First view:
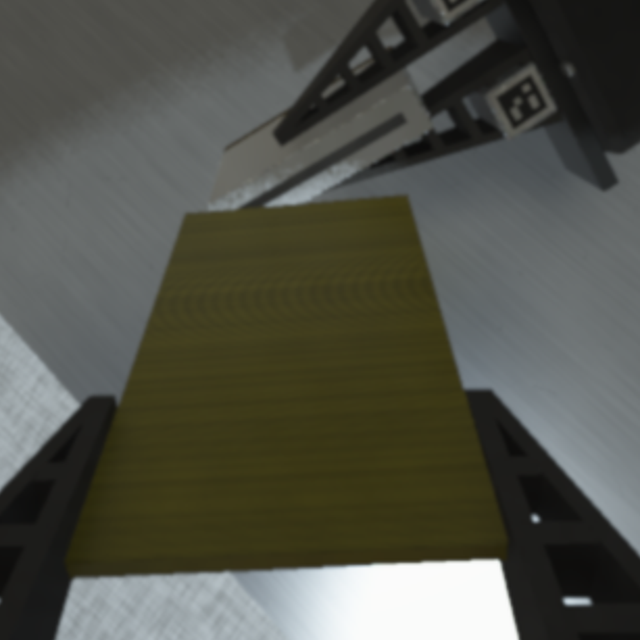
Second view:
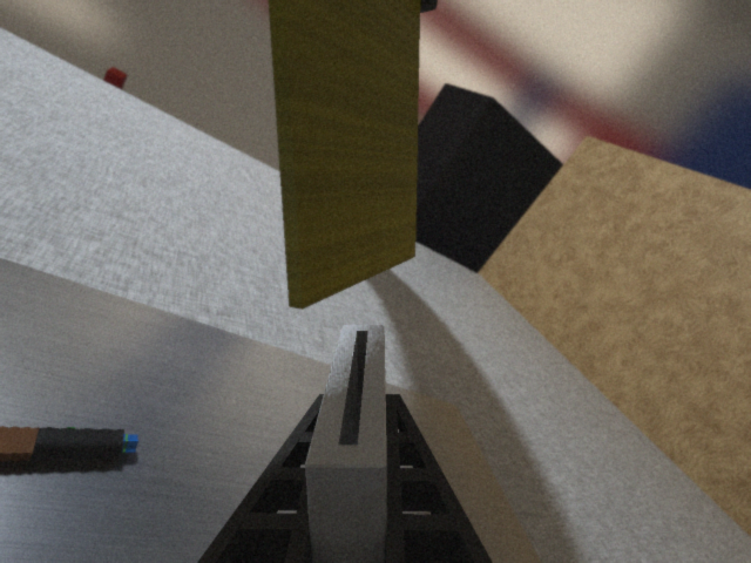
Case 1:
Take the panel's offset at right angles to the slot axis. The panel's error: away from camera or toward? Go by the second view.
Away from the camera.
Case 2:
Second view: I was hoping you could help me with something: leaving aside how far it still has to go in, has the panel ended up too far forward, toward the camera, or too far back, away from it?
back
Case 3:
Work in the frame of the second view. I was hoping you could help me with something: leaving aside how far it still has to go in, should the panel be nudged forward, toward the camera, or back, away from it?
forward
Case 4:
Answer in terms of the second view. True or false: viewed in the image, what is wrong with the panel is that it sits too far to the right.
True
